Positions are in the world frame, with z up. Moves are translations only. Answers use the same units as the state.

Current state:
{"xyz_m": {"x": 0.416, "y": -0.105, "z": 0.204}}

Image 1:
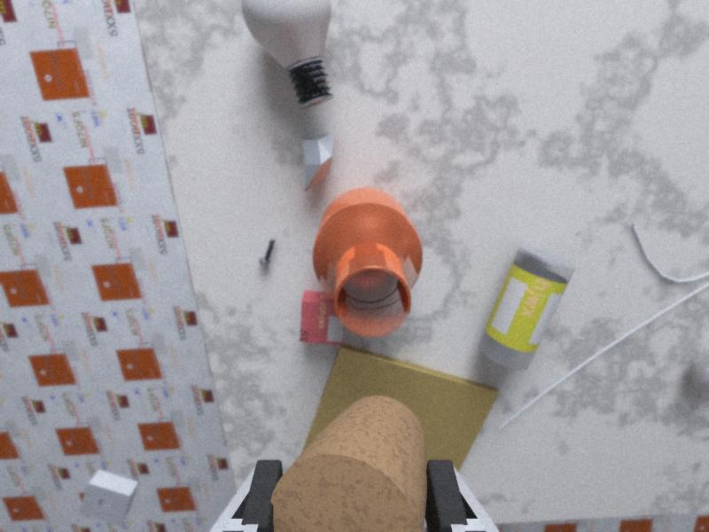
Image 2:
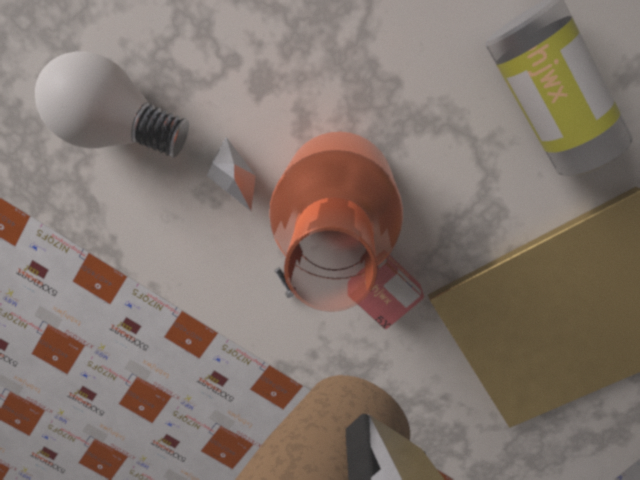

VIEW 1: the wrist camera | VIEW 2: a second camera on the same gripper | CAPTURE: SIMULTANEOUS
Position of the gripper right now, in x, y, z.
{"x": 0.416, "y": -0.105, "z": 0.204}
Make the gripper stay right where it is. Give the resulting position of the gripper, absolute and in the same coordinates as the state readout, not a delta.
{"x": 0.416, "y": -0.105, "z": 0.204}
